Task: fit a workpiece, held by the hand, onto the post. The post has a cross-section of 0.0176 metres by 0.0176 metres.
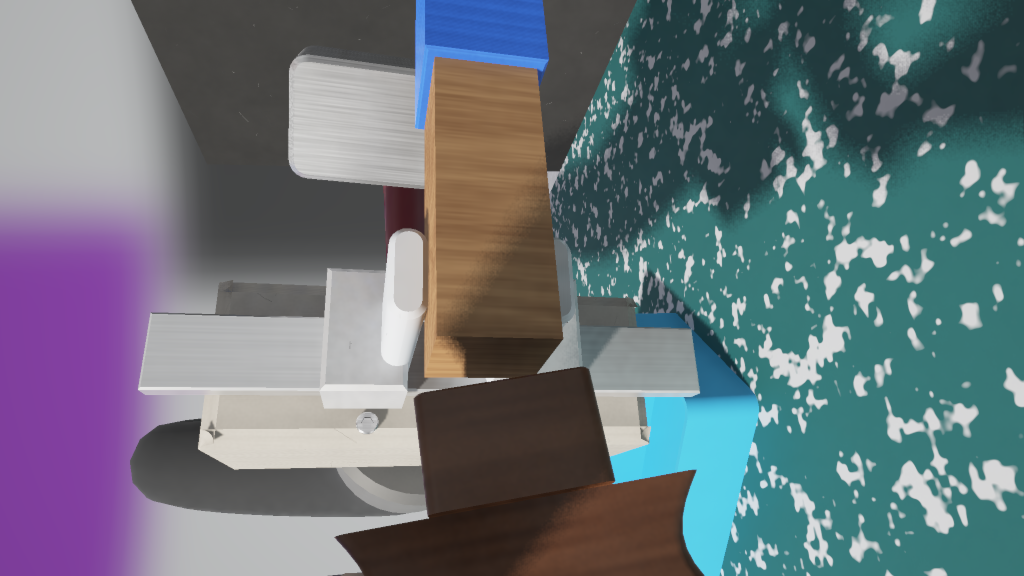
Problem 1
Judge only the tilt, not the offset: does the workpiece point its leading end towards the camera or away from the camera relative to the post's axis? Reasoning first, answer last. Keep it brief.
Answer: If it were straight, the workpiece would be seen about 74° from end-on
It's seen about 76° from end-on
Its tail end leans 76 - 74 = 2° away from the camera, so its leading end points towards the camera
=> Towards
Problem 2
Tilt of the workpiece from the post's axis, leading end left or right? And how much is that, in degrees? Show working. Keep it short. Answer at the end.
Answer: Leading end at [500, 401]
20 mm back along its center line: [526, 550]
If it were straight, that would be at [508, 552]
The difference has a component of 18.5 px right
At about 7.73 px/mm, that's 18.5 / 7.73 = 2.4 mm
Its tail end leans asin(2.4 / 20) = 7° that way, so its leading end points left
=> Left, 7 degrees
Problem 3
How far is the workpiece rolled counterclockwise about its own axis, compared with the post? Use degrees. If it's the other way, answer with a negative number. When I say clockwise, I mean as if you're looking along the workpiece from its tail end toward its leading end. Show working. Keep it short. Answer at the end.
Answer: Across its leading end, its midline runs from [420, 414] to [579, 388]
Matched to the post, that would run from [420, 411] to [576, 392]
So it's rolled about 10° counterclockwise
=> 10
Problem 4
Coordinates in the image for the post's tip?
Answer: [489, 359]
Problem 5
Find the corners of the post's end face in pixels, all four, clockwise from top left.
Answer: [436, 335], [563, 338], [533, 378], [424, 377]
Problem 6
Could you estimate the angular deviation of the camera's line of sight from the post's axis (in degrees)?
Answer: 71 degrees
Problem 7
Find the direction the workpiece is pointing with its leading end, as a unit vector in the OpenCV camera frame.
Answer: [-0.18, -0.90, 0.39]
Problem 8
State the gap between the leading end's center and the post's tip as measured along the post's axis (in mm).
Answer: 6.8 mm
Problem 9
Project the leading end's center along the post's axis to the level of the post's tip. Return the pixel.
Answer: [498, 356]
